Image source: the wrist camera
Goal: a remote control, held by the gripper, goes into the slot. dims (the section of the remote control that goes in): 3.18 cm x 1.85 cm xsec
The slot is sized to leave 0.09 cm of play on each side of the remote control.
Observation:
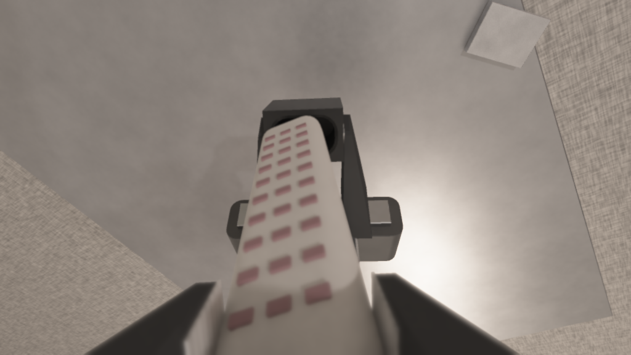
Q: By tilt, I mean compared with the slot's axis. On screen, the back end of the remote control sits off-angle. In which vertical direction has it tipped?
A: Down
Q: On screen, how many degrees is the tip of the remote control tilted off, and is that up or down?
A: 4.7°, up
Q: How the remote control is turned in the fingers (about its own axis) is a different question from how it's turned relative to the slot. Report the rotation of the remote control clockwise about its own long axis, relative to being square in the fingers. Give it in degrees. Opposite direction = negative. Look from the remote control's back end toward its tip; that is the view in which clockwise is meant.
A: -18.2
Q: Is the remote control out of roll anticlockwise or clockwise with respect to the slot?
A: Anticlockwise
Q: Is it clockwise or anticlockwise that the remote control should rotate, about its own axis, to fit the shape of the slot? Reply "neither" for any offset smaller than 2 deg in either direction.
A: Clockwise
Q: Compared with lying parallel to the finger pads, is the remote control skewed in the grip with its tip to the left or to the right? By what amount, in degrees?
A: 2.0 deg left
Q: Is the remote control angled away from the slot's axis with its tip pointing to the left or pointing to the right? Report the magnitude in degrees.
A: 5.5 deg left
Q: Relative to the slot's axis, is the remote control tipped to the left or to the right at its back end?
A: Right
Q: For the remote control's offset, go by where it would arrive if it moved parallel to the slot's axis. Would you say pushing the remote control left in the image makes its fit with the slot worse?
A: Yes
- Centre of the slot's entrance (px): (303, 136)
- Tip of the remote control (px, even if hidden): (292, 138)
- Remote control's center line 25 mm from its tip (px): (293, 155)
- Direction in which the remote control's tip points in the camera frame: [-0.06, -0.44, 0.90]
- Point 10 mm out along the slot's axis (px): (302, 141)
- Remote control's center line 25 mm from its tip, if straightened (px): (288, 151)
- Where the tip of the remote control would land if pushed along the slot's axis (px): (293, 136)
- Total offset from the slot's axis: 6 mm
